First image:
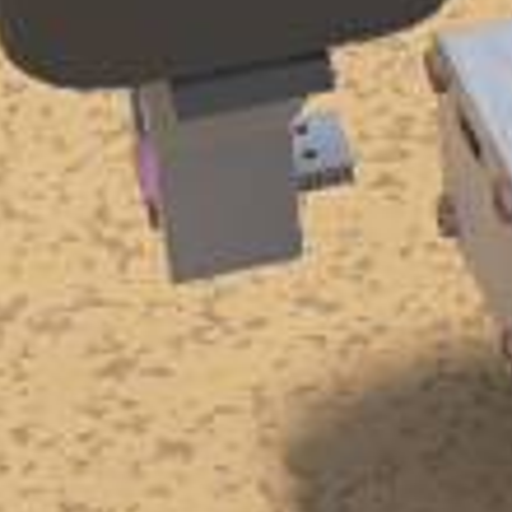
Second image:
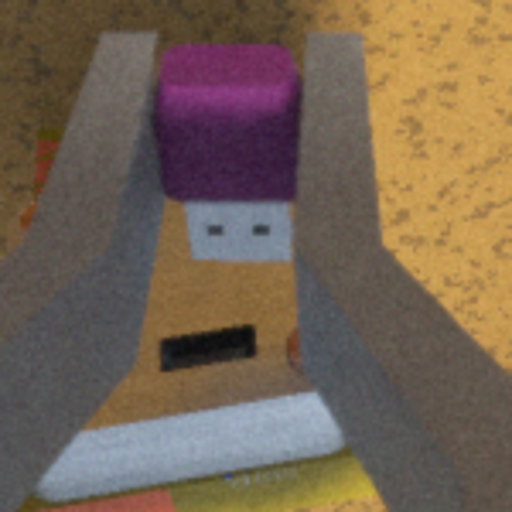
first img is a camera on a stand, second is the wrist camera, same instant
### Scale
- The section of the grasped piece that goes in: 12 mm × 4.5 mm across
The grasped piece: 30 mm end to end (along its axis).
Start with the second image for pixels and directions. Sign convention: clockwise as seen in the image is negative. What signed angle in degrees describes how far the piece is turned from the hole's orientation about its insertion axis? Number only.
-9
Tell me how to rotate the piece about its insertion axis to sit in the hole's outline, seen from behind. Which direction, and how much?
Counterclockwise, 9 degrees
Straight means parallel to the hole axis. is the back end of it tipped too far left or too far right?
right
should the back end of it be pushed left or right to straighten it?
left
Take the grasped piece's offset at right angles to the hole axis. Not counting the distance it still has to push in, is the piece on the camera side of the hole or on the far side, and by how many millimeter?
On the far side, 1.1 mm.
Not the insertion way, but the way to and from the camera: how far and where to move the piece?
1.1 mm closer to the camera
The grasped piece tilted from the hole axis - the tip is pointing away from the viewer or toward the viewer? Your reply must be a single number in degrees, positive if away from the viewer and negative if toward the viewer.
-1
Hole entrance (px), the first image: [469, 135]
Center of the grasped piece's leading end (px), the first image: [345, 144]
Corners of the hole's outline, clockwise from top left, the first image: [456, 98], [480, 144], [482, 172], [458, 125]
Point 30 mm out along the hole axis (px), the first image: [266, 179]
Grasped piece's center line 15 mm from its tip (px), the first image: [242, 165]
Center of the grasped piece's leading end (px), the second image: [243, 246]
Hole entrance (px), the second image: [208, 347]
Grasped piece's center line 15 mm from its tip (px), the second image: [234, 160]
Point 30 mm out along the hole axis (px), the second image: [171, 196]
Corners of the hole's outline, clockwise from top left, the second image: [159, 339], [254, 323], [258, 356], [160, 373]
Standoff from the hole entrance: 16.9 mm
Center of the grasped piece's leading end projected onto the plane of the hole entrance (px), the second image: [258, 327]
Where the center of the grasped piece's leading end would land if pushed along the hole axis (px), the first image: [457, 120]
